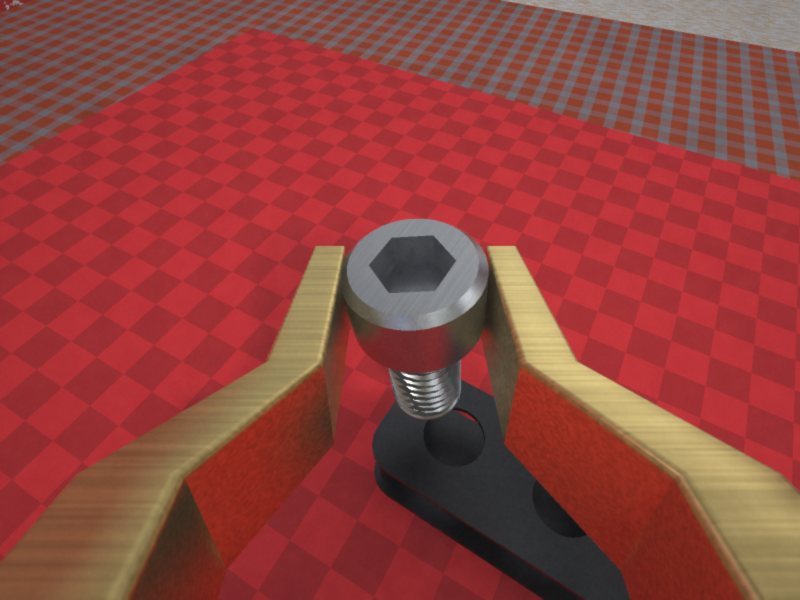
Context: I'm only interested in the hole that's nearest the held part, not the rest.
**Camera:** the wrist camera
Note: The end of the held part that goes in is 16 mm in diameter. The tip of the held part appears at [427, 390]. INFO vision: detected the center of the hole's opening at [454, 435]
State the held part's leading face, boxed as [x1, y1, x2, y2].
[396, 363, 457, 418]

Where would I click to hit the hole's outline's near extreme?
[448, 465]

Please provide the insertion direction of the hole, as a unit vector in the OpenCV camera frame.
[-0.02, 0.62, 0.78]

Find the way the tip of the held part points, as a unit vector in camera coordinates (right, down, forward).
[0.10, 0.63, 0.77]

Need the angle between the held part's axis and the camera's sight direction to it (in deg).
28

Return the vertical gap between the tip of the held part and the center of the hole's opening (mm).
22.3

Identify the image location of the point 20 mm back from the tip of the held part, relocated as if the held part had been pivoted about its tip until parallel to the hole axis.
[433, 343]

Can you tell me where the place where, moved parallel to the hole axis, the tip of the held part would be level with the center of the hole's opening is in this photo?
[422, 428]

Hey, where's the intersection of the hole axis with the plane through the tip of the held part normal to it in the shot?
[464, 398]

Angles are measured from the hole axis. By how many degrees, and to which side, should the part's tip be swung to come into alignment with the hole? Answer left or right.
7 degrees, left

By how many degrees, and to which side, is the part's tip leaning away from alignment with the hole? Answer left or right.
7 degrees, right

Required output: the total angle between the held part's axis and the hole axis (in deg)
7
